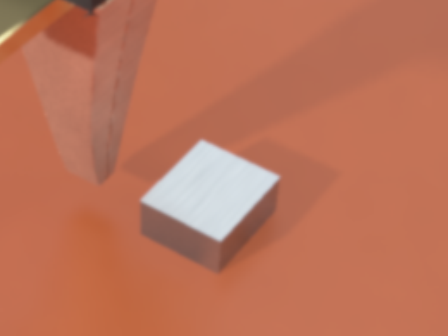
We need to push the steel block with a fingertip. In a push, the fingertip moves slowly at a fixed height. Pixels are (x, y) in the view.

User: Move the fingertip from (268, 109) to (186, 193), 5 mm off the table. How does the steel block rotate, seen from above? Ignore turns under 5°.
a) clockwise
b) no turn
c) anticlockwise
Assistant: c
